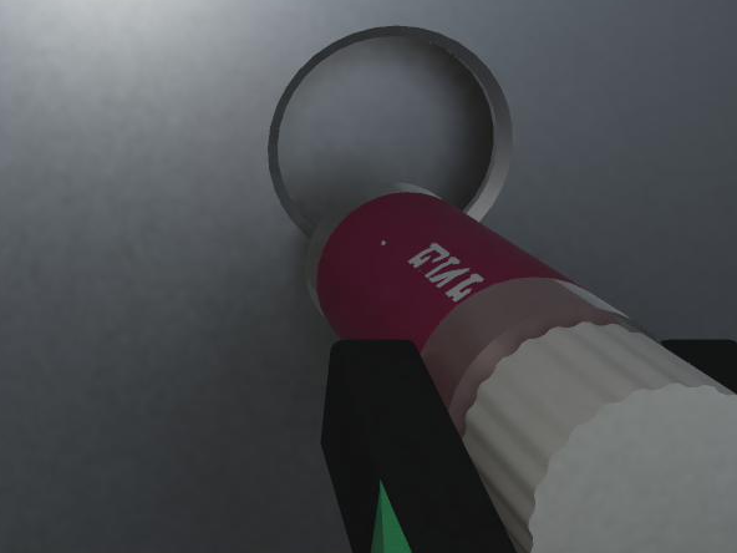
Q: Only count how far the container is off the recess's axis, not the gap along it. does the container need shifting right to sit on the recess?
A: yes

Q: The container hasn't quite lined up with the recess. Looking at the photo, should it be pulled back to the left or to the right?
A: It should be pulled back to the right.

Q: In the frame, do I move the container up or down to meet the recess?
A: up

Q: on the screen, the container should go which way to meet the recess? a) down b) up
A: b

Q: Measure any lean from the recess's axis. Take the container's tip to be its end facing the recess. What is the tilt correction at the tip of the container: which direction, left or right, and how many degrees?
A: Right, 5°
